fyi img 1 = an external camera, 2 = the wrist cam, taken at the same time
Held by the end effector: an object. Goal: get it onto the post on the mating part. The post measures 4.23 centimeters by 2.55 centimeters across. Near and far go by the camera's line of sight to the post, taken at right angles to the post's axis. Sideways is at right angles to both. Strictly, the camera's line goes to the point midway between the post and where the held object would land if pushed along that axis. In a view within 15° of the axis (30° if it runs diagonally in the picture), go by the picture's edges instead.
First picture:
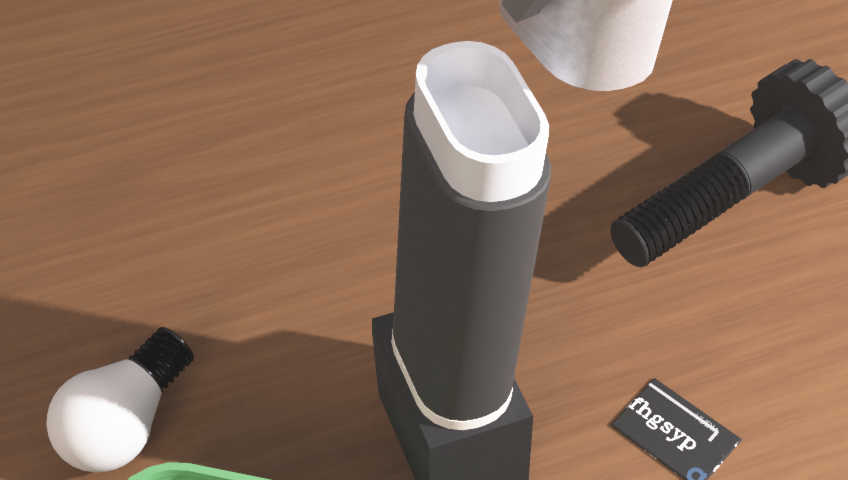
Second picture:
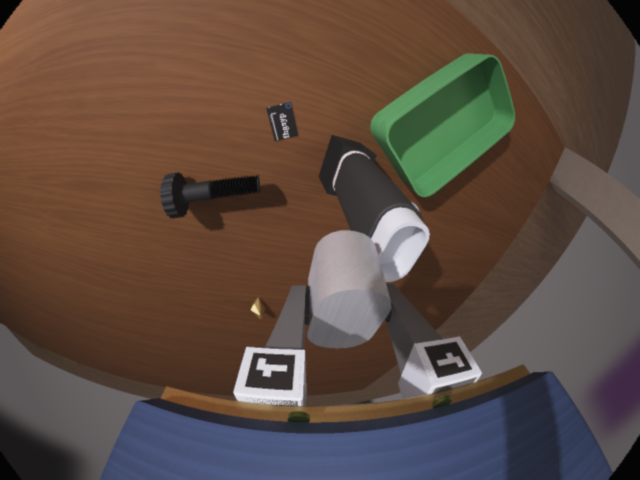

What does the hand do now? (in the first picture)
Tilt the object's rear end 2° left and 5° closer to the camera, pivoting on its leading end. Turn it 7° clockwise, as seen from its rear end. Shift the object 20.7 mm left and 26.3 mm closer to the camera. Then guide it straight on.
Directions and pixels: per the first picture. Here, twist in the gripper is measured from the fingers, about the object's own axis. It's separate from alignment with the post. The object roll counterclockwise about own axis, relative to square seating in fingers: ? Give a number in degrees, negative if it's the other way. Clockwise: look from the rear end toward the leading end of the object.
-9
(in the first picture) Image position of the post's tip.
(481, 99)
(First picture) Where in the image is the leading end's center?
(575, 33)
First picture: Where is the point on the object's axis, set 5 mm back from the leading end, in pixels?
(579, 17)
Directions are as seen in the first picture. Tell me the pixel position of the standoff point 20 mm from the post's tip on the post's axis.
(488, 39)
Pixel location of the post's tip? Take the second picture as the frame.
(400, 254)
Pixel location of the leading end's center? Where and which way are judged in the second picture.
(340, 267)
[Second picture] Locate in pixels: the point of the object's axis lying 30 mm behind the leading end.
(345, 317)
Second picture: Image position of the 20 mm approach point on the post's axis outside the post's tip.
(414, 281)
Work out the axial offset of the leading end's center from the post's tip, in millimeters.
2.2 mm
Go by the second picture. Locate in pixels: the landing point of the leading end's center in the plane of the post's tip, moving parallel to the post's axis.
(339, 264)
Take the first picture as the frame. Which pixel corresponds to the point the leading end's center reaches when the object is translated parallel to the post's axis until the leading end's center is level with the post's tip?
(574, 39)
